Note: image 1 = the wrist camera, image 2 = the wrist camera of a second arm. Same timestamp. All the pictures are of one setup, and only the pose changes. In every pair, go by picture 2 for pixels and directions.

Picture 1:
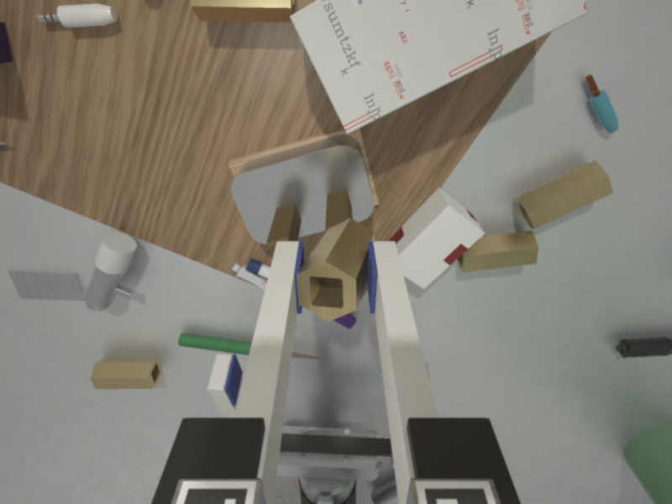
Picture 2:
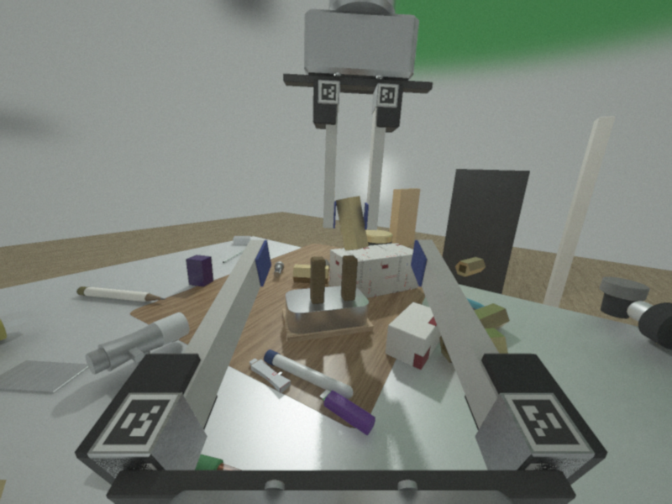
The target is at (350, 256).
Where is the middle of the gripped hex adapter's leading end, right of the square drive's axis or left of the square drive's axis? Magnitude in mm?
5.4 mm right

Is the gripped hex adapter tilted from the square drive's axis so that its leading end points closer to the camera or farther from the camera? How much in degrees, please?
6 deg closer

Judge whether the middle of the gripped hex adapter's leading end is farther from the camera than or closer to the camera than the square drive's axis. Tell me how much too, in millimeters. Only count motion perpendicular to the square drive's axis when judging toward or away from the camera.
1.8 mm farther
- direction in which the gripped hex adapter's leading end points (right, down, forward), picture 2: [0.18, 0.97, 0.14]

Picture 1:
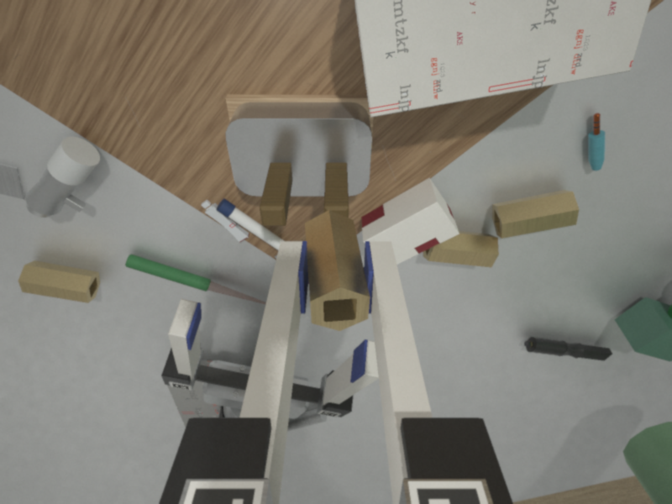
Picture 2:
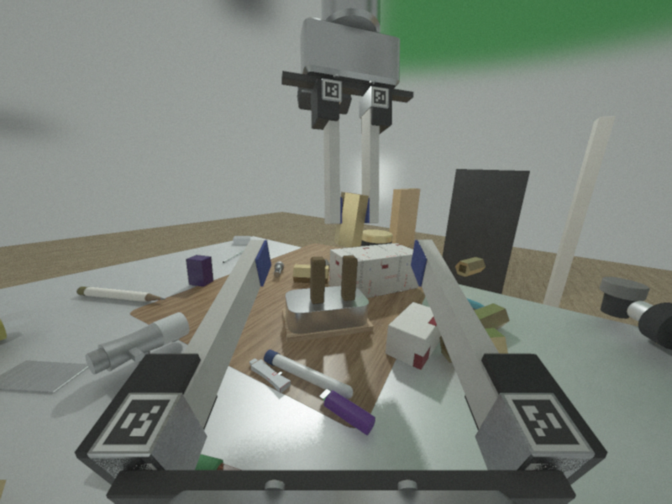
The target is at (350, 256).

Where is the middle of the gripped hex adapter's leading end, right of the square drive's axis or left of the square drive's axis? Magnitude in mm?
3.7 mm left

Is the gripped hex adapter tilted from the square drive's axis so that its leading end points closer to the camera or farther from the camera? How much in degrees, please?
2 deg closer
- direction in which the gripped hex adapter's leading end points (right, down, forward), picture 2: [-0.14, 0.96, 0.23]

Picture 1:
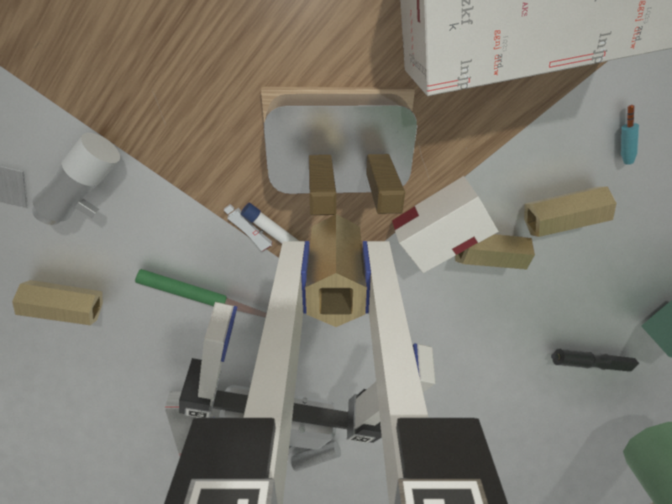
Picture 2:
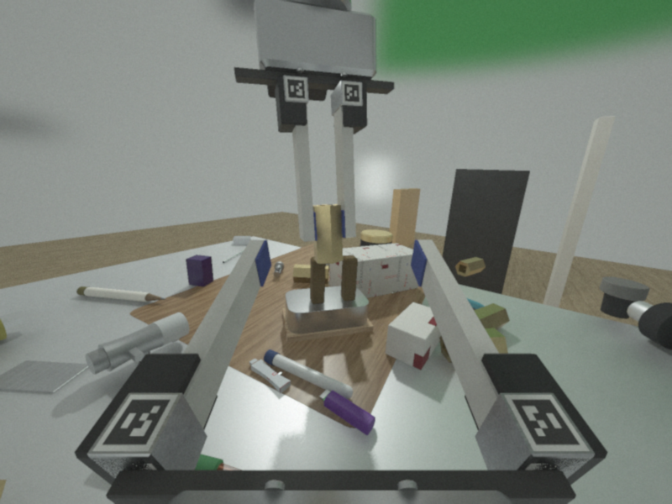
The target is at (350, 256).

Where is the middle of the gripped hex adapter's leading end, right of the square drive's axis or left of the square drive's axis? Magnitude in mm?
20.3 mm left

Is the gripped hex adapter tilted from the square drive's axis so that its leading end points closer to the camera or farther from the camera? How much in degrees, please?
4 deg closer

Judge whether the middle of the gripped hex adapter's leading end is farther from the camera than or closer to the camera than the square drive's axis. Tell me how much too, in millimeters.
24.0 mm closer
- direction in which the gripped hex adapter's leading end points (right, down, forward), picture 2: [0.04, 0.98, 0.20]

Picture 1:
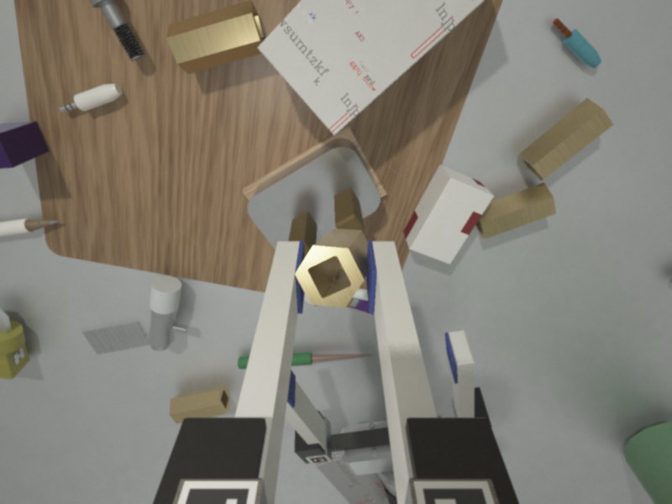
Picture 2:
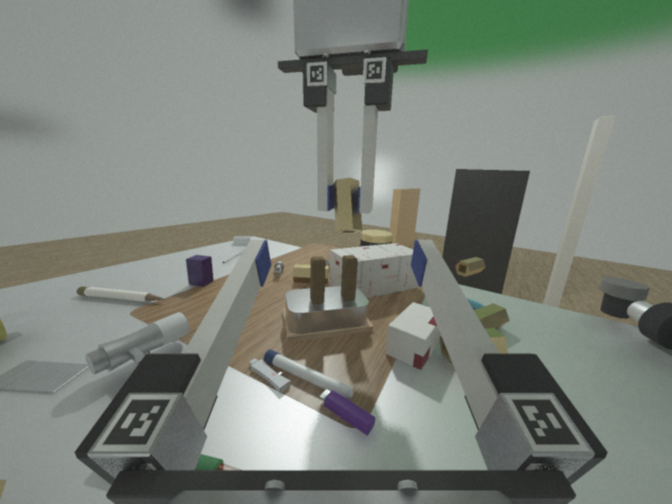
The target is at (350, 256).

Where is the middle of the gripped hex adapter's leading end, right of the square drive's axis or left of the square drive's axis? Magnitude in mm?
2.8 mm left

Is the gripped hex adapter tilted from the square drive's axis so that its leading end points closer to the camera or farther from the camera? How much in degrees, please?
20 deg closer

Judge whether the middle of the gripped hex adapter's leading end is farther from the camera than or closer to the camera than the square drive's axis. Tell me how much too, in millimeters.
0.3 mm farther
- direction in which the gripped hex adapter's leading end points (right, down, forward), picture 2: [0.06, 0.99, -0.08]

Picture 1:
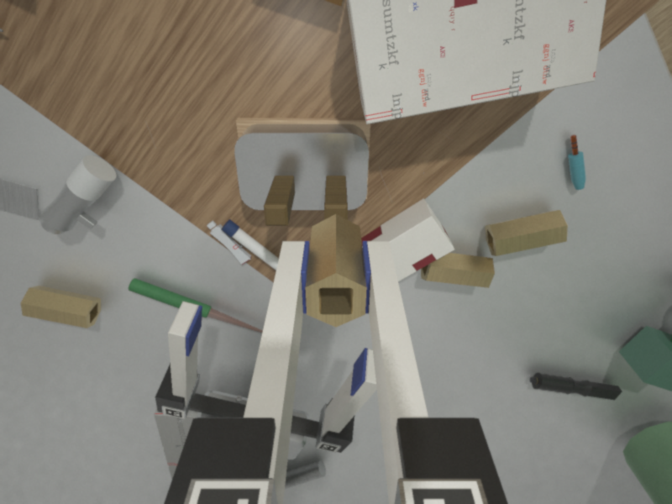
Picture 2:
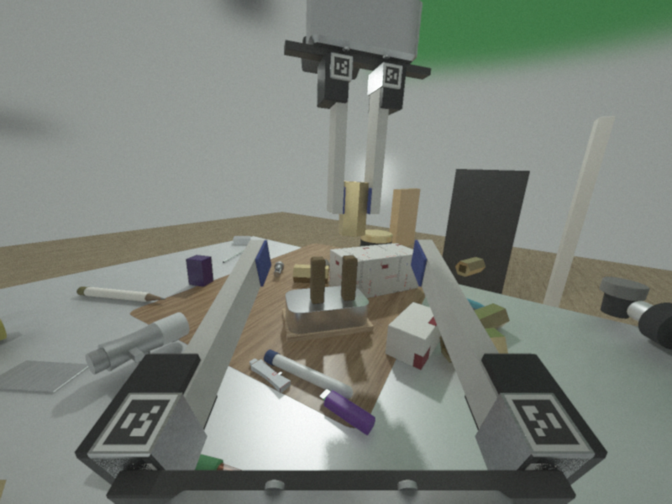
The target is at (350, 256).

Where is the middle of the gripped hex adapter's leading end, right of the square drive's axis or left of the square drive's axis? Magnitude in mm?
0.0 mm

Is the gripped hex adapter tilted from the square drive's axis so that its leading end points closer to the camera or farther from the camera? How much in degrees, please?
0 deg

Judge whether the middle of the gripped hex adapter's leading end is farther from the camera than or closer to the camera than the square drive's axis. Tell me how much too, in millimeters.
0.0 mm
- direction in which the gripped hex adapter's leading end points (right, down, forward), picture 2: [-0.05, 0.96, 0.27]
